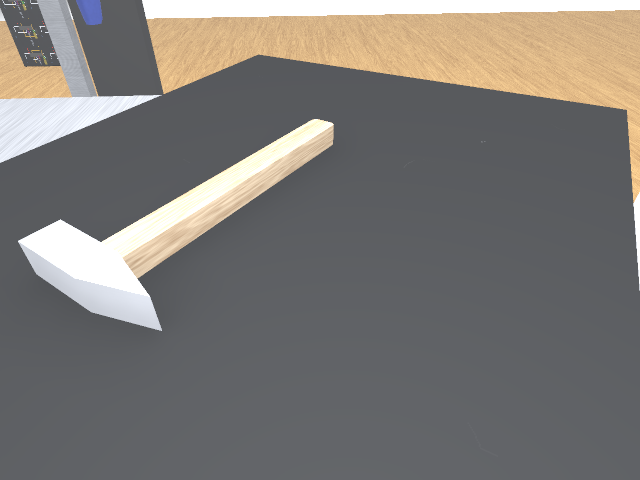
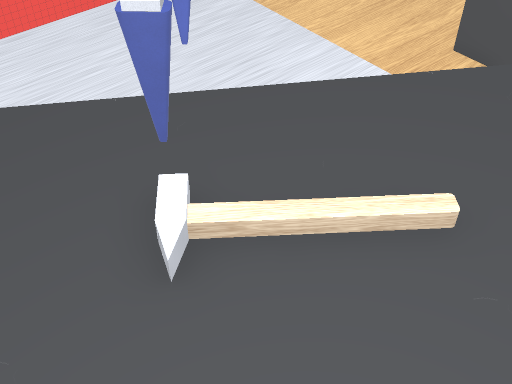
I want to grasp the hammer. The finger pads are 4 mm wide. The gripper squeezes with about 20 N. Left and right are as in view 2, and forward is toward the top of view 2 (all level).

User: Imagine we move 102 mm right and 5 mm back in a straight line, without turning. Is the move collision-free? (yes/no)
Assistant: yes
